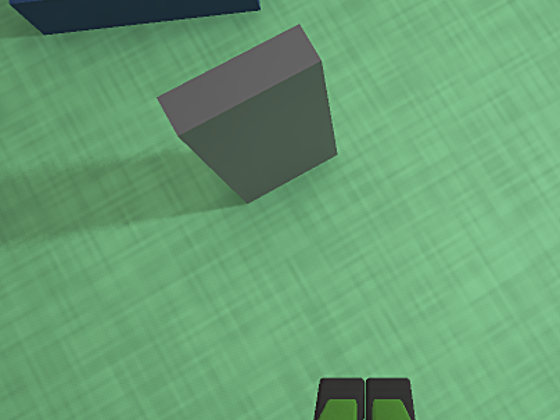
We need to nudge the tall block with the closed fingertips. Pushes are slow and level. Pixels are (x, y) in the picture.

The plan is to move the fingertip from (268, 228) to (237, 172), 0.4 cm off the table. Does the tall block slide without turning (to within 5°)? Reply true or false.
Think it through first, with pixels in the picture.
In the picture, it goes mostly up.
The center of mass is at (268, 132). Projected to the push's height, it's at (284, 164).
The push's line passes left of the center of mass.
Pushing up, left of the center of mass, turns it clockwise.
Answer: false
